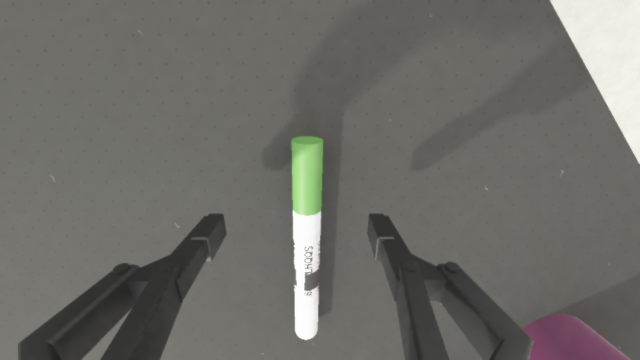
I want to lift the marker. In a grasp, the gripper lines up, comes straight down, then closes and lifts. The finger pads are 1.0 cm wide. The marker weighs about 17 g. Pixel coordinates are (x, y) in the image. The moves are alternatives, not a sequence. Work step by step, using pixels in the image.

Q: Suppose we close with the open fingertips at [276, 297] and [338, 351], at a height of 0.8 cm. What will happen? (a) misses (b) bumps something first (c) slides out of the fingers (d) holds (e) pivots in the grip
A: Way in: clear.
The fingers overlap it by 0.8 cm from their tips.
They meet a corner or a slope.
That's too steep for friction to hold.
Answer: c

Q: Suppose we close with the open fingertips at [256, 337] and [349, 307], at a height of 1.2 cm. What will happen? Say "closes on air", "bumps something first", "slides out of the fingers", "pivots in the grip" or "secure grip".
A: Way in: clear.
The fingers overlap it by 0.4 cm from their tips.
They meet a corner or a slope.
That's too steep for friction to hold.
Answer: slides out of the fingers

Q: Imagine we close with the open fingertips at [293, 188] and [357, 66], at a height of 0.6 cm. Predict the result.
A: Way in: a finger hits the marker at [300, 201].
Answer: A finger hits the marker on the way in.
